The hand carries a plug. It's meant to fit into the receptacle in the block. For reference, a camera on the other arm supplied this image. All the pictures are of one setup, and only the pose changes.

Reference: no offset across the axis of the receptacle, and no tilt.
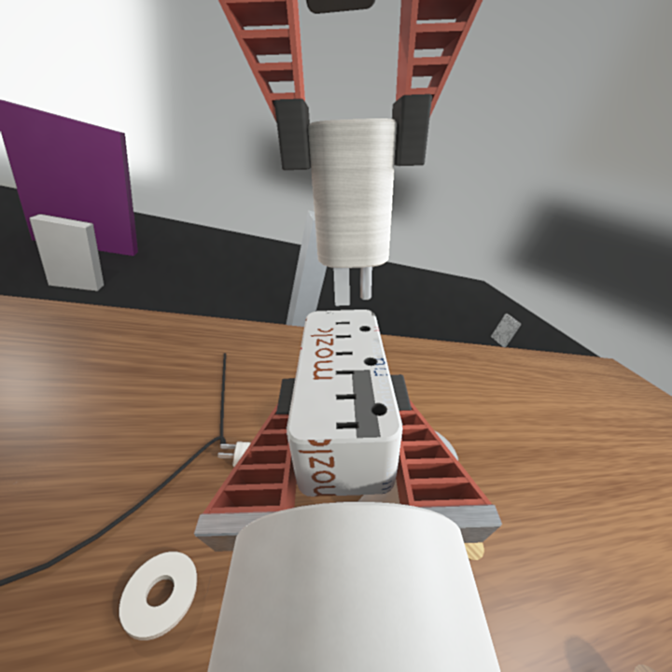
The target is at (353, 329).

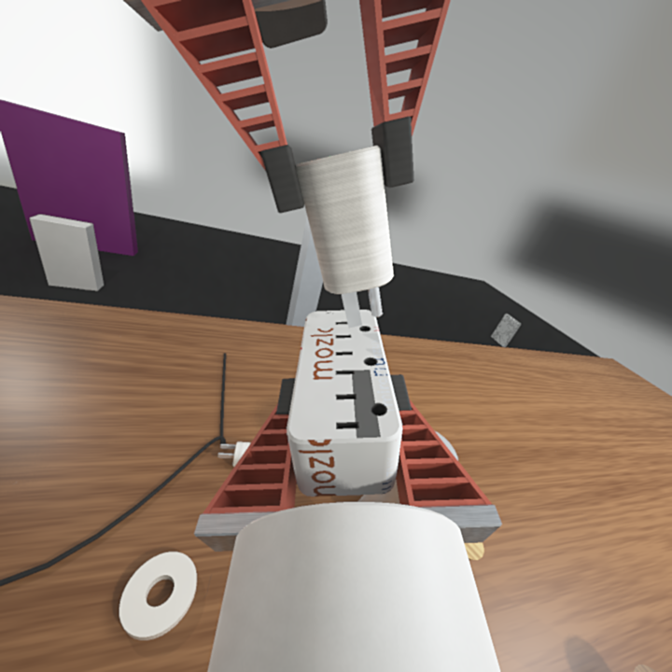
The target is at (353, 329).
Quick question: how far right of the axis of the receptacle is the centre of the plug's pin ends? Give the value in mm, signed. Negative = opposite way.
+5.5
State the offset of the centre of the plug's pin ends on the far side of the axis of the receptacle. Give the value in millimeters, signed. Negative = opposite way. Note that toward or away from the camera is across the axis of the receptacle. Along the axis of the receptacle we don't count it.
-3.2
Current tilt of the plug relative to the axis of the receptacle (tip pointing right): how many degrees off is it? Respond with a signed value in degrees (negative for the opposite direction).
+9
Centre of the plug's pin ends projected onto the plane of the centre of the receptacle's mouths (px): (364, 332)

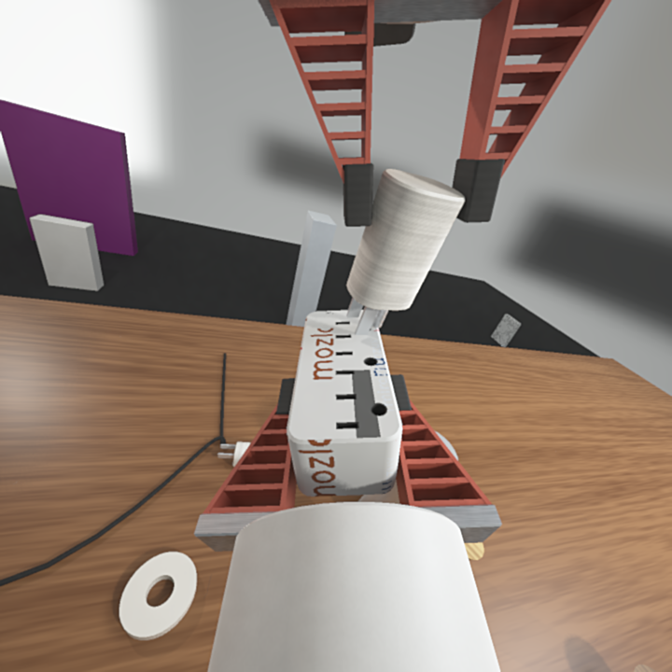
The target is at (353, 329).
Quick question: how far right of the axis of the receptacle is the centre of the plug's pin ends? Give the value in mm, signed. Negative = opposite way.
+6.1
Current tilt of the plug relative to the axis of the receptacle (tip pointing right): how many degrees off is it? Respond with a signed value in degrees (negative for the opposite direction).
-17
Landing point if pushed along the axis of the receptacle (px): (365, 329)

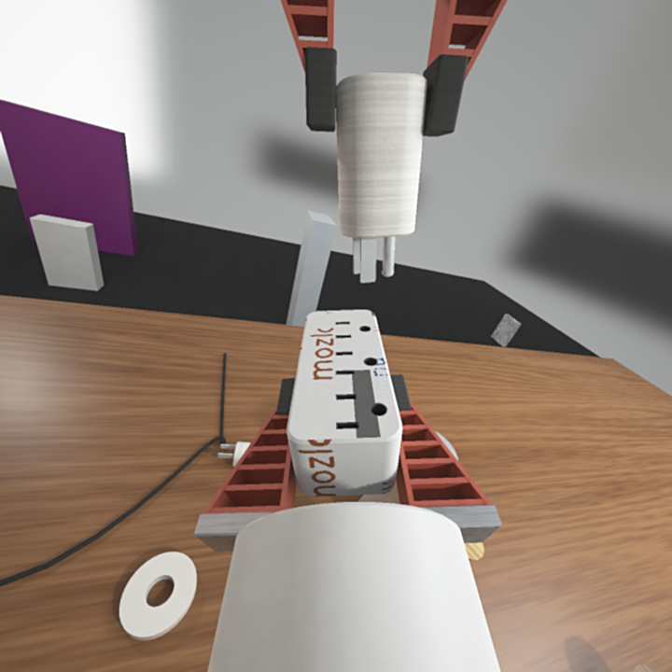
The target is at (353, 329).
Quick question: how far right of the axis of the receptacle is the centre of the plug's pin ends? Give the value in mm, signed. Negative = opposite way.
+9.8
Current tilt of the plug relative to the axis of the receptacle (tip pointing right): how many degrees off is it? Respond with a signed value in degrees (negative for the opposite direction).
0
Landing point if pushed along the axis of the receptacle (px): (373, 328)

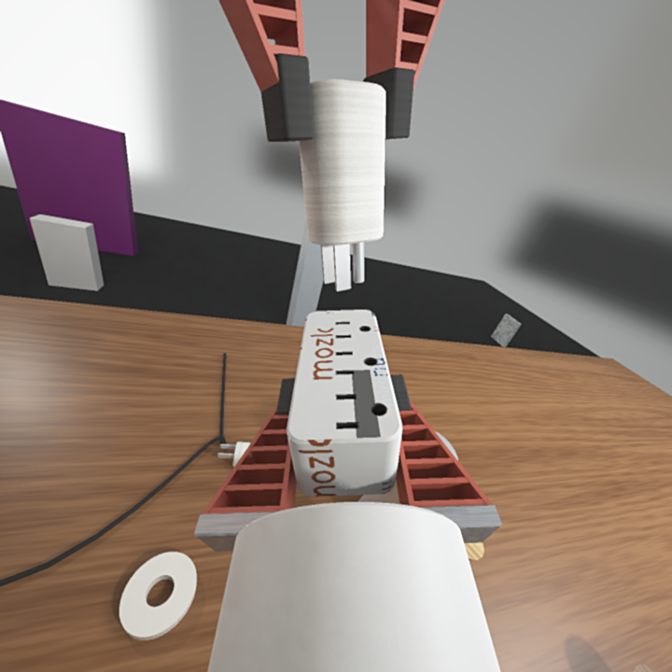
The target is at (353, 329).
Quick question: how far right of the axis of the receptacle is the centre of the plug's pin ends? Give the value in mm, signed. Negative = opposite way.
-2.6
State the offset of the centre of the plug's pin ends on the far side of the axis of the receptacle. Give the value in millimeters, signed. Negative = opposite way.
-3.7
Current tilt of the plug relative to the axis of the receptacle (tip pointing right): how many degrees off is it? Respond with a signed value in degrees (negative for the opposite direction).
+1
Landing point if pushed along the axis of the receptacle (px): (348, 333)

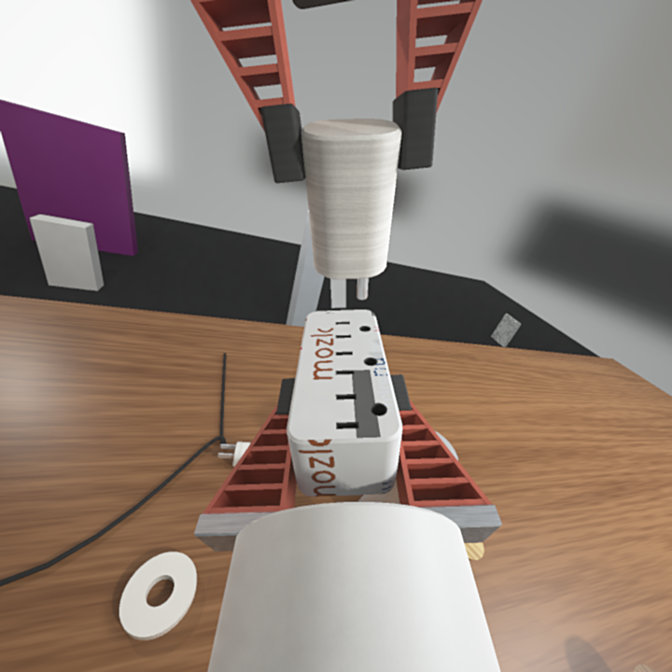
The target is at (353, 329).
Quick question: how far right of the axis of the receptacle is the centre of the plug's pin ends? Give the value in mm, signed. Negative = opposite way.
-1.7
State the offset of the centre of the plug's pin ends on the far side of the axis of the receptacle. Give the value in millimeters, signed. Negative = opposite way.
+0.9
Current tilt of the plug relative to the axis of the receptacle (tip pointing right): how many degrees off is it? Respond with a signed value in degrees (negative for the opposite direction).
-1
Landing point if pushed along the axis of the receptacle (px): (349, 328)

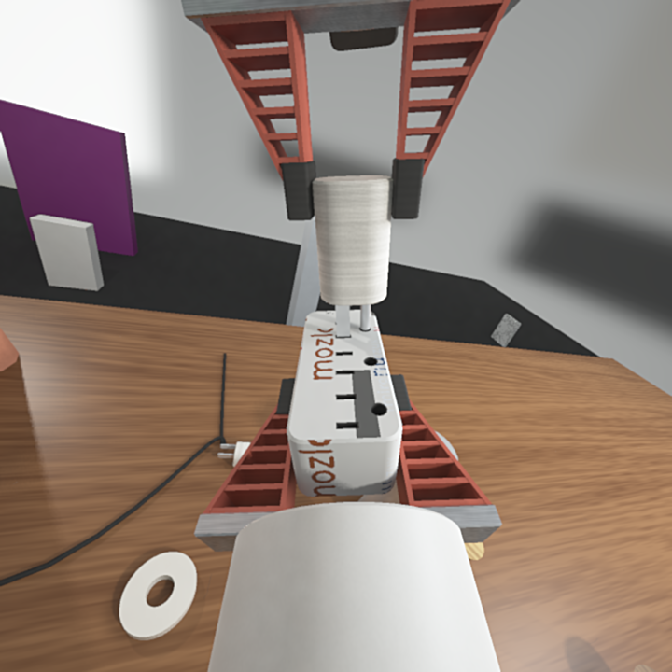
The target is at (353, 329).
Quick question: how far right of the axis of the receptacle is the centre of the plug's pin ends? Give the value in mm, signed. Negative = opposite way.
0.0
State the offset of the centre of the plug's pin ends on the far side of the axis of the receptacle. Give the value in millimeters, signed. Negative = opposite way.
0.0
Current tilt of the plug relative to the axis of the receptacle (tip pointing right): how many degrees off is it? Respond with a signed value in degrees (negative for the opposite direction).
0
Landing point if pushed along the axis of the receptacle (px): (353, 329)
